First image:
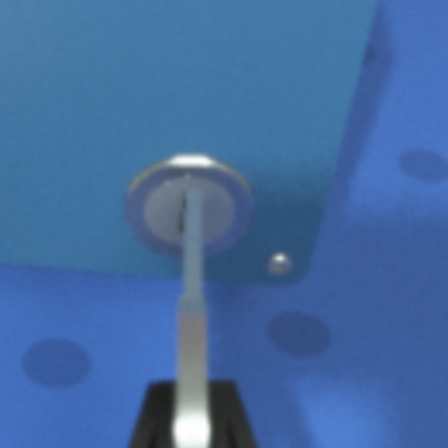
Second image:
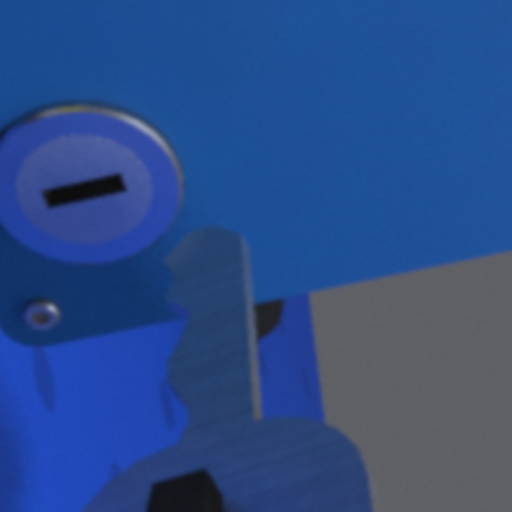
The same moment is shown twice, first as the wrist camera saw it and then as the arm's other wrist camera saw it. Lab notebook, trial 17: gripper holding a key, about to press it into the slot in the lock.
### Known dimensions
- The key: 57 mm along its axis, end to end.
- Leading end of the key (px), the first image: (193, 200)
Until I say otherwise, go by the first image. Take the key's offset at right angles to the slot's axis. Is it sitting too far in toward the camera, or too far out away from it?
Too far in toward the camera
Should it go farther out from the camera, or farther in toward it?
Farther out from the camera, 13.5 mm.
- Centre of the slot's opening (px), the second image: (84, 190)
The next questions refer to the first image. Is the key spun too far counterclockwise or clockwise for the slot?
Counterclockwise
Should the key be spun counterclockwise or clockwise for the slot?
Clockwise
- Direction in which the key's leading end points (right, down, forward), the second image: [-0.03, -0.69, 0.72]
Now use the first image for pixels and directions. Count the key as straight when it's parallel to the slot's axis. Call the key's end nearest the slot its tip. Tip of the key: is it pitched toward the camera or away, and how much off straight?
Away, 2°
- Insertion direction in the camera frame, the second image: [-0.01, -0.71, 0.71]
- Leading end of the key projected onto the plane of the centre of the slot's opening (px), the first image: (192, 144)
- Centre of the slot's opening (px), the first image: (189, 212)
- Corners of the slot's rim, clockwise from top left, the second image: (40, 190), (120, 172), (127, 191), (48, 208)
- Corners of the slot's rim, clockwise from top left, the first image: (184, 190), (201, 191), (194, 233), (178, 232)
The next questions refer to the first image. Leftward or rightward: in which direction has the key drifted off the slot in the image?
Rightward
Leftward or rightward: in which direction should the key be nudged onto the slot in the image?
Leftward
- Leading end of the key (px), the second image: (204, 236)
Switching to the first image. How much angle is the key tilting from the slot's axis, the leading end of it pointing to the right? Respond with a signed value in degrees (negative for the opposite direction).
1
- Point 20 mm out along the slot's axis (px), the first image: (190, 298)
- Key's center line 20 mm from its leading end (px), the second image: (210, 371)
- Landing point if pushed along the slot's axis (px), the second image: (203, 155)
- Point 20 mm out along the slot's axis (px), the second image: (75, 315)
